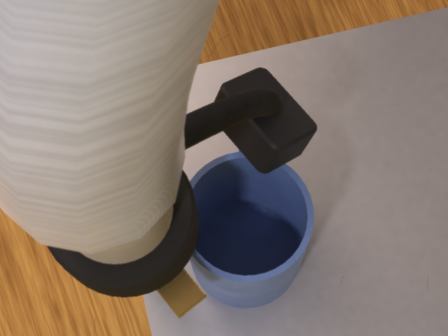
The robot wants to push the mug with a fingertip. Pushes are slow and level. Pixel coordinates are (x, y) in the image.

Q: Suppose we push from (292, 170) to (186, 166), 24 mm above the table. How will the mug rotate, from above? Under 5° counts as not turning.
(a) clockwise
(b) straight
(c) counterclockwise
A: c
